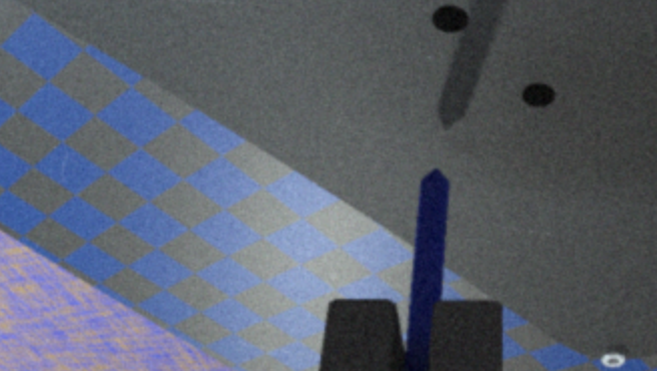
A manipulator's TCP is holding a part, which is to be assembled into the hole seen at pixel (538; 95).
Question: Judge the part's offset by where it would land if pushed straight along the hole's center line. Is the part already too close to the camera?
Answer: No
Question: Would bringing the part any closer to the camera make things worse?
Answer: No
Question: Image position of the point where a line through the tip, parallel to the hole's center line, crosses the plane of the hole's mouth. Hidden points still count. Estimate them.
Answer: (438, 151)
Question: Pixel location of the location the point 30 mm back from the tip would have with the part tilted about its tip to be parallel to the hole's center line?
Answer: (420, 354)
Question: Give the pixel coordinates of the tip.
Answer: (436, 170)
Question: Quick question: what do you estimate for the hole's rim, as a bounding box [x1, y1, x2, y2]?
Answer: [521, 83, 555, 107]
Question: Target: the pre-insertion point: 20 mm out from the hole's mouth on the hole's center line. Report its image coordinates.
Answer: (538, 208)
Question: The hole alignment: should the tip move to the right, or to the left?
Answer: right
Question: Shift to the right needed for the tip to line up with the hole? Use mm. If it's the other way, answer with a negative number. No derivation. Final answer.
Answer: +13.4
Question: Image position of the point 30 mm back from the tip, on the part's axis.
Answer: (421, 354)
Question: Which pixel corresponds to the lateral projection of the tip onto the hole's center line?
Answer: (538, 115)
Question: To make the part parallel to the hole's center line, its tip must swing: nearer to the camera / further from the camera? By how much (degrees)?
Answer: 0°
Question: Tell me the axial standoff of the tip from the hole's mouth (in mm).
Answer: 3.9 mm
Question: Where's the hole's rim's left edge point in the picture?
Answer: (521, 94)
